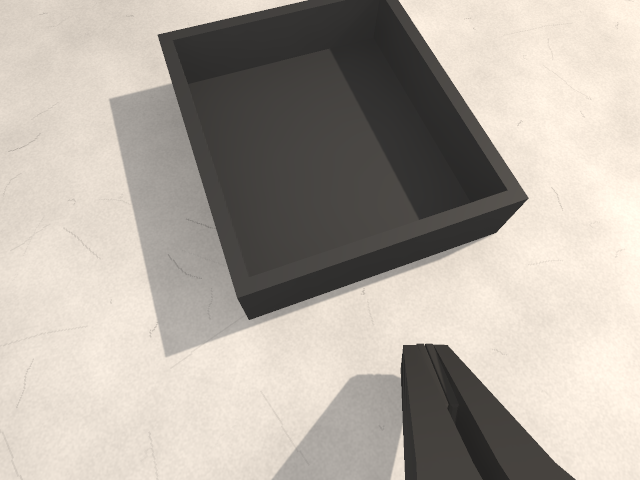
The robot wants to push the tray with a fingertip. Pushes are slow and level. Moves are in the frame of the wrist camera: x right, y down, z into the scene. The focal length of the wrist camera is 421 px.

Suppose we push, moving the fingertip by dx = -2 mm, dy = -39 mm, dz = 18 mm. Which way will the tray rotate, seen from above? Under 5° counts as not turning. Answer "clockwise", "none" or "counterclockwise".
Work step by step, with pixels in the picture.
The push goes from (422, 354) to (401, 202).
In the picture, it goes mostly up.
The center of mass is at (324, 140). Projected to the push's height, it's at (325, 135).
The push's line passes right of the center of mass.
Pushing up, right of the center of mass, turns it counterclockwise.
Answer: counterclockwise
